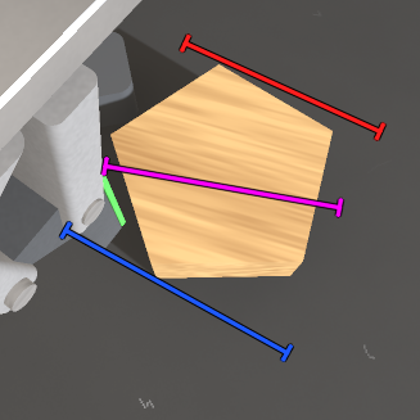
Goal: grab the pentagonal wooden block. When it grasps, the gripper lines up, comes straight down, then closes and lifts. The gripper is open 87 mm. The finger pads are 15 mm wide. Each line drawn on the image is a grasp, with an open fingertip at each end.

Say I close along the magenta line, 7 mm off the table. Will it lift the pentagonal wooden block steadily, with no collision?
Yes.
